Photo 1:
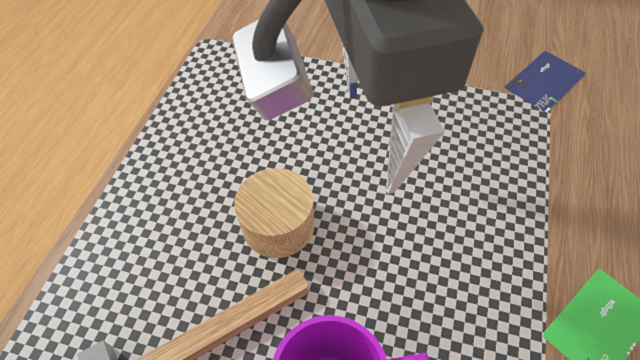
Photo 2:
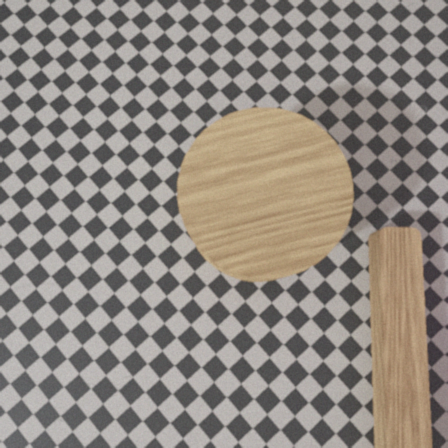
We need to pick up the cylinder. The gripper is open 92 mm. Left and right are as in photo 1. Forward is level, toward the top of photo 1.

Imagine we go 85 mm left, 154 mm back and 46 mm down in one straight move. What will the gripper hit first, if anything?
The mug
